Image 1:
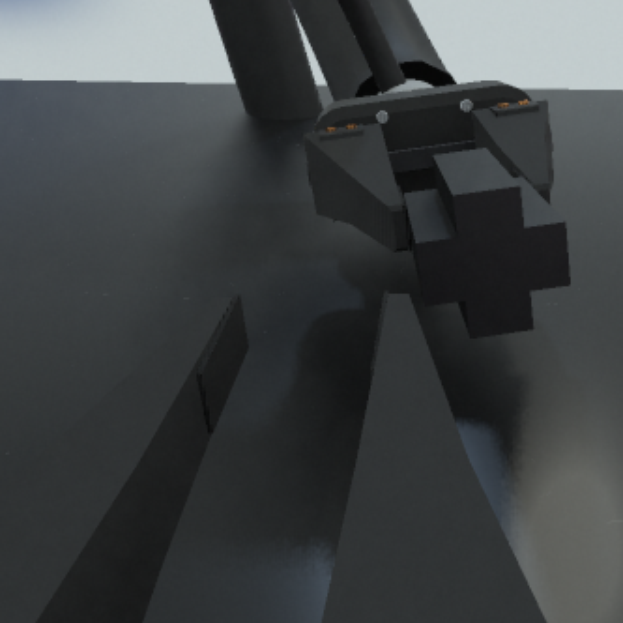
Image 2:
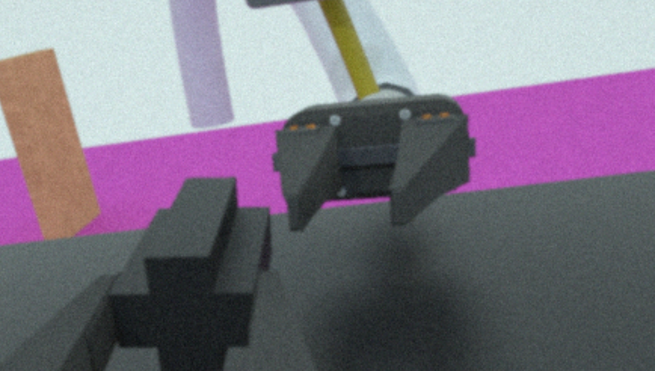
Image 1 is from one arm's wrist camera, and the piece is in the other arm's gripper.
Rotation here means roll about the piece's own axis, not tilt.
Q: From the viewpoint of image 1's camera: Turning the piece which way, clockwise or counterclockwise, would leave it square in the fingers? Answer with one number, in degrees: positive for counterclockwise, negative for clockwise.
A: 0.0
